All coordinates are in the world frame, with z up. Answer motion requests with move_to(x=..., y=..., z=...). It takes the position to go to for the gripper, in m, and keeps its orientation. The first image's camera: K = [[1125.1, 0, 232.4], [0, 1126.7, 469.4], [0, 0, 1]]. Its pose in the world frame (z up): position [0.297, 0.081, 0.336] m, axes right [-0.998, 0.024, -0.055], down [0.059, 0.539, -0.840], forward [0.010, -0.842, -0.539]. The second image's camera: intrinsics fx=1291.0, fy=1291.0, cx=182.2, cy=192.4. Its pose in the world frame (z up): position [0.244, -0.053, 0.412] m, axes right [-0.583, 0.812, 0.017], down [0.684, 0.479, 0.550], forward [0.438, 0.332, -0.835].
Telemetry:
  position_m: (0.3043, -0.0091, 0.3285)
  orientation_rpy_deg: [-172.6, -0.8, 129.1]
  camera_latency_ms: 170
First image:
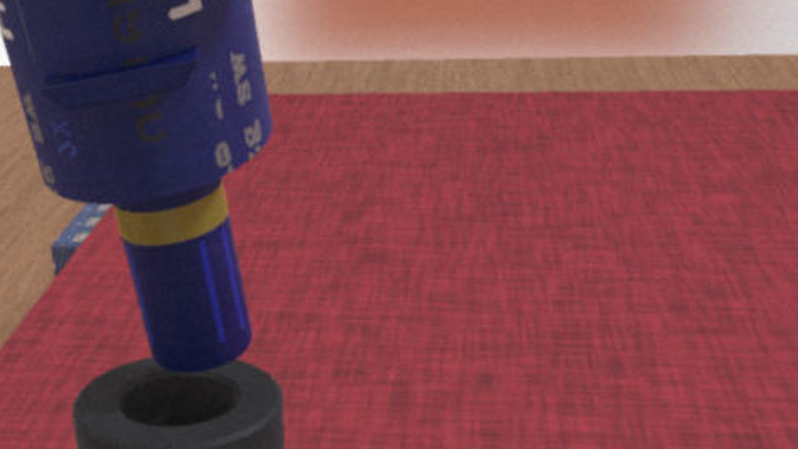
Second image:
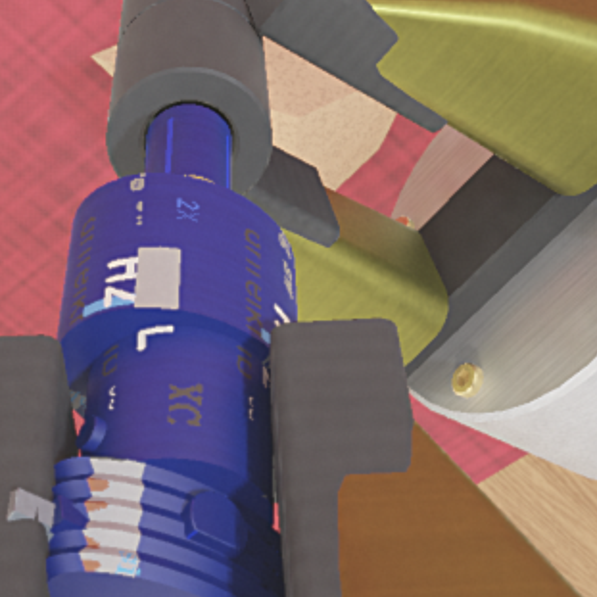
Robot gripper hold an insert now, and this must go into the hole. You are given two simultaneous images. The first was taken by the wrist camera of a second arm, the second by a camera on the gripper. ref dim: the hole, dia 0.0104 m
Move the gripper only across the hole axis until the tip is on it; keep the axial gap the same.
move_to(x=0.3068, y=-0.0073, z=0.3286)
